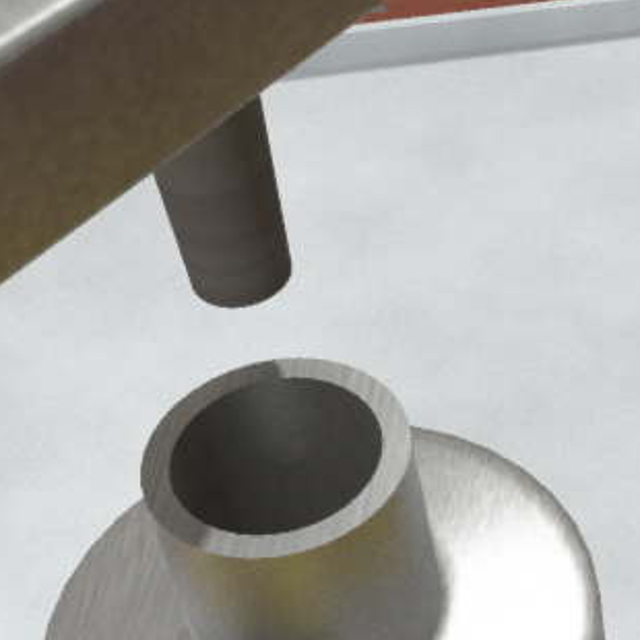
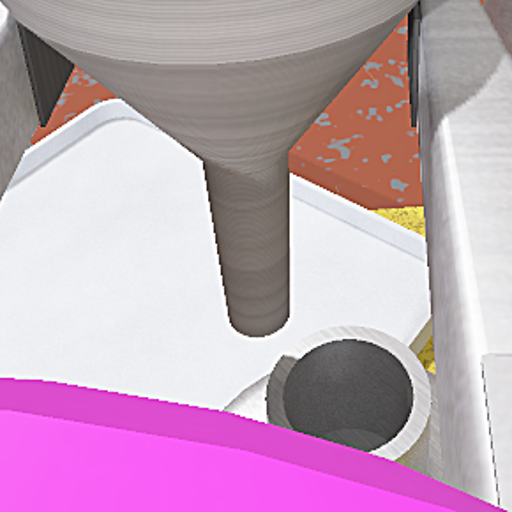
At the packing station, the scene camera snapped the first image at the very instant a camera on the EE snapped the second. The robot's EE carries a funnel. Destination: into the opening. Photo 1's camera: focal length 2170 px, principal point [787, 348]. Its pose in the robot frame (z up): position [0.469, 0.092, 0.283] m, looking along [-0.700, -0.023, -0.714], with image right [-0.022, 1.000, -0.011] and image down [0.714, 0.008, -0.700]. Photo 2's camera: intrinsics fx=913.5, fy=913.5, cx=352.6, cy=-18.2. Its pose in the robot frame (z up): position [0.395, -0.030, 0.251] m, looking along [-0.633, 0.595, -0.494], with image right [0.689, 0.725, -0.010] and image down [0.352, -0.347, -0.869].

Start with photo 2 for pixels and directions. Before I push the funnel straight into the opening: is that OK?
Not yet. Move the funnel 13.9 mm to the right and 9.7 mm nearer to the camera. Then slide it straight in.
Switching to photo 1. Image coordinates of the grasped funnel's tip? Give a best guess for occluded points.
[241, 273]
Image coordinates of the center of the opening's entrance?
[276, 453]
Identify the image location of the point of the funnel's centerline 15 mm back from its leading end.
[212, 163]
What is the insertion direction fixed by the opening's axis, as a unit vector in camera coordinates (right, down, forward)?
[0.01, 0.70, 0.71]
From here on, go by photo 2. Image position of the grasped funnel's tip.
[259, 311]
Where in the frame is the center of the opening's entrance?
[348, 393]
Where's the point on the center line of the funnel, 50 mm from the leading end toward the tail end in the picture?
[237, 65]
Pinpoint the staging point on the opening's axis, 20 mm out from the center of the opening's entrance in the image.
[346, 309]
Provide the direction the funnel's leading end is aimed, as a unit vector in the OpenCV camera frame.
[0.01, 0.87, 0.49]
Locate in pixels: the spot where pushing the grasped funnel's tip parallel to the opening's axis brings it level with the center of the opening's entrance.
[262, 351]
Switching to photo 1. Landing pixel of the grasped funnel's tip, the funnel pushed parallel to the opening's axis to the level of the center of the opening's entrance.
[259, 339]
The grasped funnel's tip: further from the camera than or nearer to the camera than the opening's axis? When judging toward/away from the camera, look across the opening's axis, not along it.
further
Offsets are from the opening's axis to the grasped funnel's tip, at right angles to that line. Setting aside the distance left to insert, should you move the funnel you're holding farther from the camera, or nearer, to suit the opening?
Nearer
